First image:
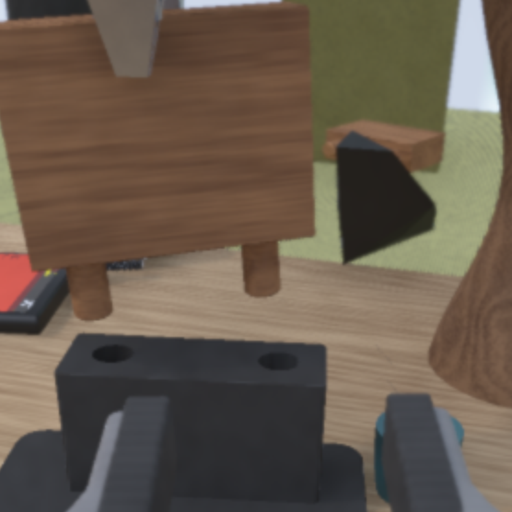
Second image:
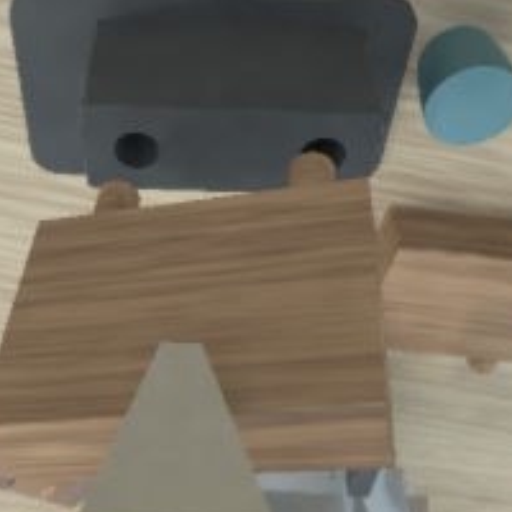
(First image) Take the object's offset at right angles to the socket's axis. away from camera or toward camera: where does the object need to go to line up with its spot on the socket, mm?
toward camera, 3.5 mm

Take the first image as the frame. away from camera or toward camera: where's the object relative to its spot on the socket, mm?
away from camera, 3.5 mm

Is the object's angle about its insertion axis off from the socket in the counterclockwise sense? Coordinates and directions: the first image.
Yes.

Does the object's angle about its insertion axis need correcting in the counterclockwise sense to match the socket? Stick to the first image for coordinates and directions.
No.

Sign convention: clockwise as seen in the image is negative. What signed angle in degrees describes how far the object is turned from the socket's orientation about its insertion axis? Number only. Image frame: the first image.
17

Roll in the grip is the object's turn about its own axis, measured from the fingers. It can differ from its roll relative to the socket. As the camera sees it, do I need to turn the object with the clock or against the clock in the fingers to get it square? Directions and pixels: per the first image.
with

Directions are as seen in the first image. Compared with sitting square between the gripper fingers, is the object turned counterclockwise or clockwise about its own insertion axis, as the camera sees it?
Counterclockwise

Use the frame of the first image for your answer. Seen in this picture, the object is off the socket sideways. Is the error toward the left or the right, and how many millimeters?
Toward the left, 3.3 mm

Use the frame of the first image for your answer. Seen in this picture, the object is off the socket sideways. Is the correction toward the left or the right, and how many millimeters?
Toward the right, 3.3 mm

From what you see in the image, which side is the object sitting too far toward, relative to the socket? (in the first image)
The left

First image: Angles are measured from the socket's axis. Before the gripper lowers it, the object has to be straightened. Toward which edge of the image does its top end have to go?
Right
